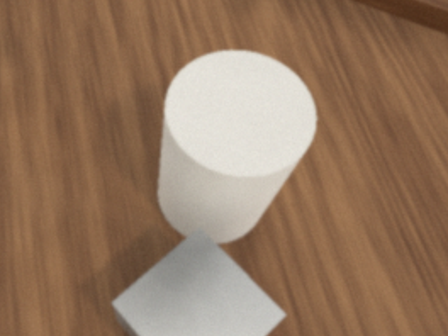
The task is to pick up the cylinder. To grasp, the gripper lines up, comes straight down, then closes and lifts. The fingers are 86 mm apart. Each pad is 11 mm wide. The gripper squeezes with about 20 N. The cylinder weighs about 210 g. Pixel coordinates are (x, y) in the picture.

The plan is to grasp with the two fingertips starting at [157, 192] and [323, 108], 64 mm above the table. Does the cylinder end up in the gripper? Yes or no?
Yes
